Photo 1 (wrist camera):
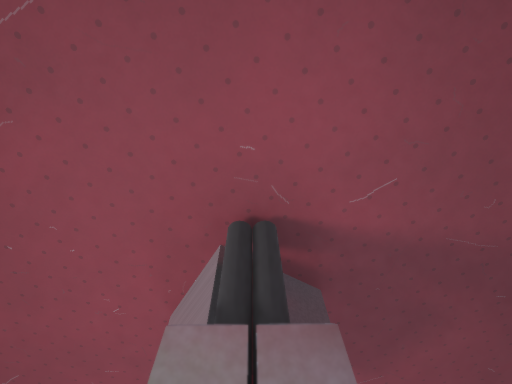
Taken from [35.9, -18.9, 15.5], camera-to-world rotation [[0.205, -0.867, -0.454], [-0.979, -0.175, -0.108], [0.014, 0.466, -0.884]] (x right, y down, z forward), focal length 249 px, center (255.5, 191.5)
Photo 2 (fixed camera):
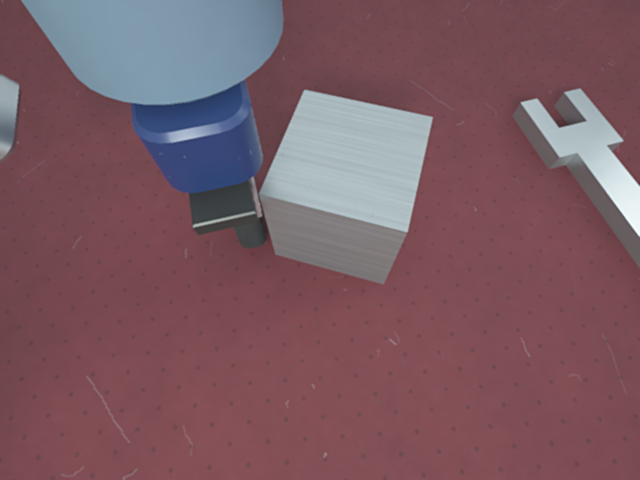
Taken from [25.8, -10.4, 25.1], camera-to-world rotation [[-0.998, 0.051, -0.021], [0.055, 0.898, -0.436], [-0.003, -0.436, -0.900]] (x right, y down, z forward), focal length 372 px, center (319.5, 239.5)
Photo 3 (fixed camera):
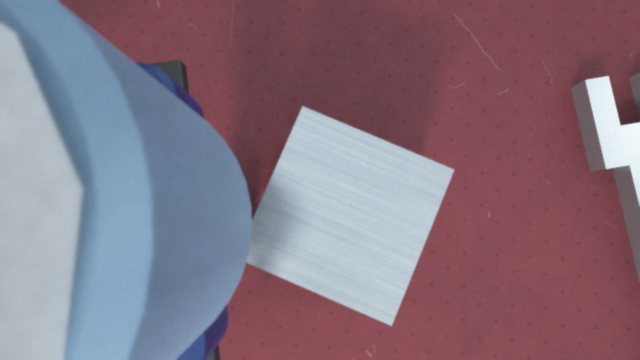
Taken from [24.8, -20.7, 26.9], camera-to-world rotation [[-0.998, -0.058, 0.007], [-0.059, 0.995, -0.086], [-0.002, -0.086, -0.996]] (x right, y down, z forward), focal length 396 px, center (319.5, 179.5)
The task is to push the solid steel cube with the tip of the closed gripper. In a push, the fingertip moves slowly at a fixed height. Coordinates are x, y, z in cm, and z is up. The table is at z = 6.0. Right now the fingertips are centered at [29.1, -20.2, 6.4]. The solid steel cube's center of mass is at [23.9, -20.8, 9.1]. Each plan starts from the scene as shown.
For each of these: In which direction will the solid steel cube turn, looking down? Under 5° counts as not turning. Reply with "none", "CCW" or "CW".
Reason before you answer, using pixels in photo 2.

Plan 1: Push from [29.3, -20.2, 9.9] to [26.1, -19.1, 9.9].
Center of mass: [346, 192]
Path: [236, 199] to [303, 215]
Looking along the push, its line passes 2.3 cm right of the center of mass.
Pushing on the right turns it counterclockwise.
Answer: CCW

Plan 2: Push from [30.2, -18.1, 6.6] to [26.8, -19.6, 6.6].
Center of mass: [346, 192]
Path: [230, 266] to [292, 238]
Looking along the push, its line passes 0.1 cm left of the center of mass.
That leaves almost no lever to turn it.
Answer: none

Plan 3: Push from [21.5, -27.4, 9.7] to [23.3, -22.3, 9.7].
Center of mass: [346, 192]
Path: [378, 88] to [355, 161]
The line of the push goes through the center of mass.
That leaves almost no lever to turn it.
Answer: none
